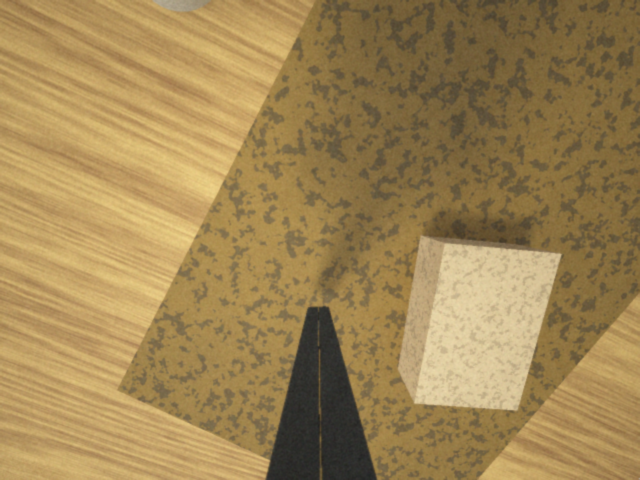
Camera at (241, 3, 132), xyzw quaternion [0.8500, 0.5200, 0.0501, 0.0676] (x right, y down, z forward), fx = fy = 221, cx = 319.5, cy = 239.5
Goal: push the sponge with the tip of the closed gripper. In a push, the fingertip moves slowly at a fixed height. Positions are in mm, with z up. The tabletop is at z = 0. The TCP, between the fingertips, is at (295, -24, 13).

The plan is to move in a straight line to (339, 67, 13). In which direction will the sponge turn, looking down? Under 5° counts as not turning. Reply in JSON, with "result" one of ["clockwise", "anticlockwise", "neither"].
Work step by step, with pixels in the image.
The push goes from (318, 309) to (492, 304).
In the image, it goes mostly right.
The center of mass is at (467, 320).
The push's line passes above the center of mass.
Pushing right, above the center of mass, turns it clockwise.
Answer: {"result": "clockwise"}
